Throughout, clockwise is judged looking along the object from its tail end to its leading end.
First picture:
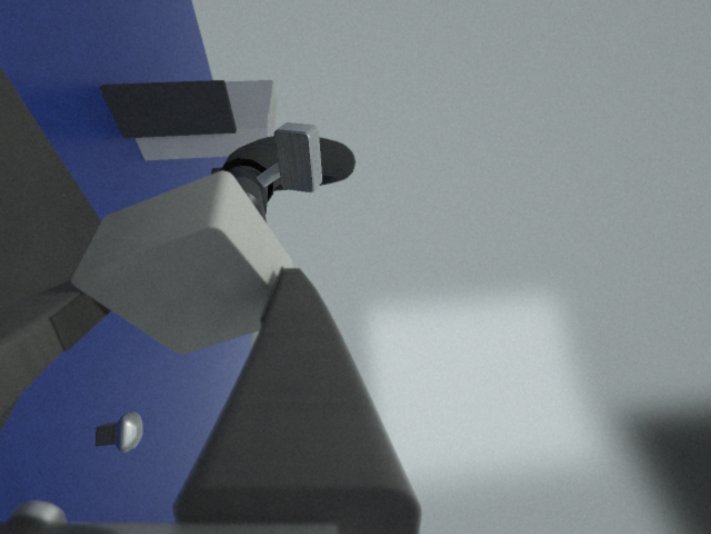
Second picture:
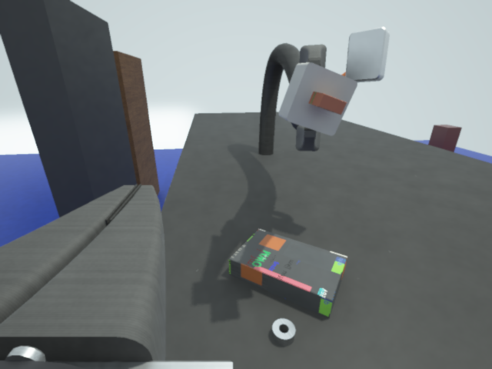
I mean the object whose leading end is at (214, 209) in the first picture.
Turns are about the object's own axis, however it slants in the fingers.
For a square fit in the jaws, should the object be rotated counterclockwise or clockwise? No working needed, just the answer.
clockwise
